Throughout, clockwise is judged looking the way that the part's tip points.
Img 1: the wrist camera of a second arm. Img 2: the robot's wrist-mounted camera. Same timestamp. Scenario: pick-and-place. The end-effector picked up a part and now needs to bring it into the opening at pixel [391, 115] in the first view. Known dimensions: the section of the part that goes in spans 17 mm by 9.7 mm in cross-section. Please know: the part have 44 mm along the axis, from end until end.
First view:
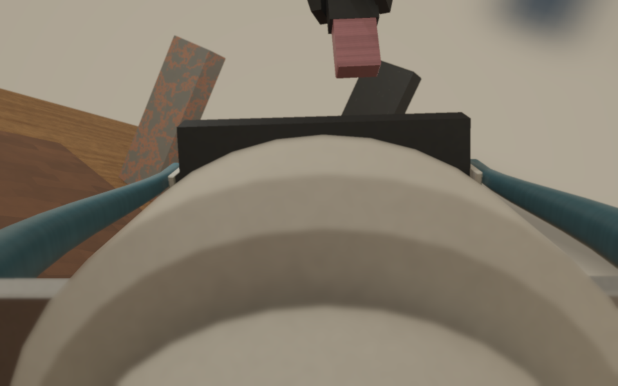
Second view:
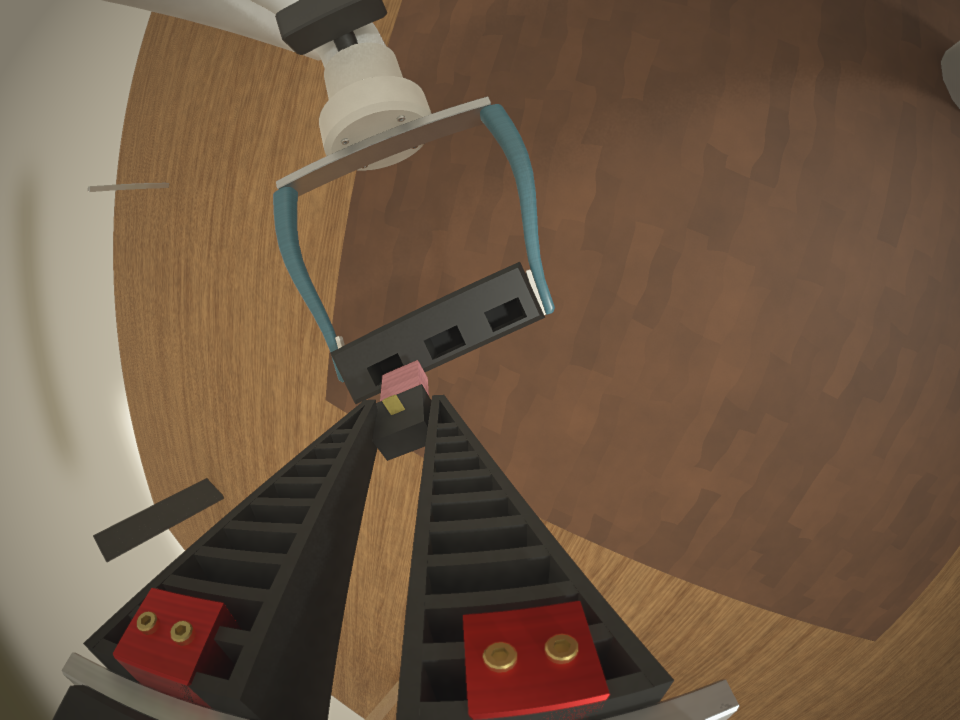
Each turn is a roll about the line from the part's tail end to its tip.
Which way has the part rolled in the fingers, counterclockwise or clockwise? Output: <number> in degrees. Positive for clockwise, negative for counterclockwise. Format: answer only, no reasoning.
-19
